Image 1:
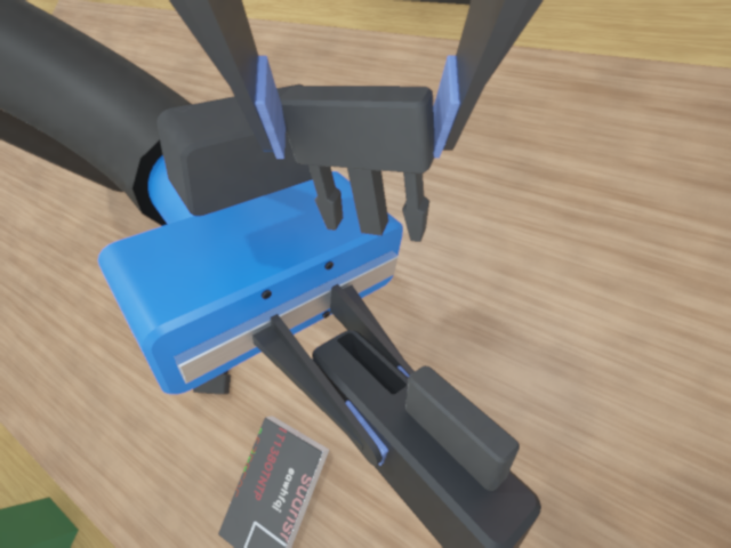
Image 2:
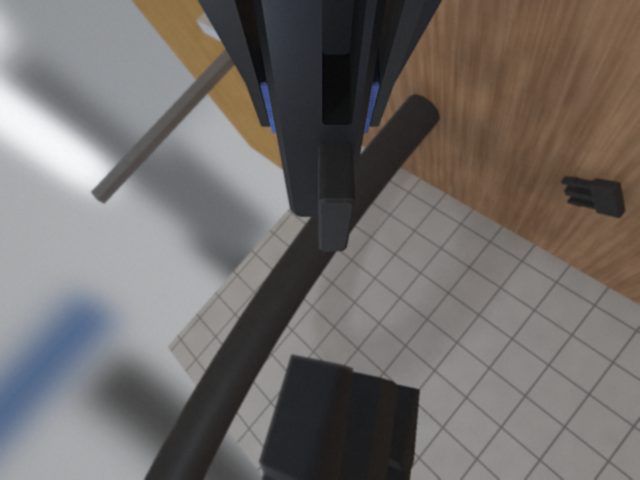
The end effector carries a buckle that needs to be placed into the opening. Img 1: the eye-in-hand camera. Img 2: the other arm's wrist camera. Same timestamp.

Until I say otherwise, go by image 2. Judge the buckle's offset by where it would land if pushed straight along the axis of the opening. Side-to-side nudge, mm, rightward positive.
-3.1 mm

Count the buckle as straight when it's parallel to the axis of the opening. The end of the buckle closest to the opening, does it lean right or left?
It leans right.

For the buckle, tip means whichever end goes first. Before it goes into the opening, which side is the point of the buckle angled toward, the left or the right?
It's angled toward the right.

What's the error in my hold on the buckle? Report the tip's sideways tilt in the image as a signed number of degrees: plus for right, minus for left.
12°

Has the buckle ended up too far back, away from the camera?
No
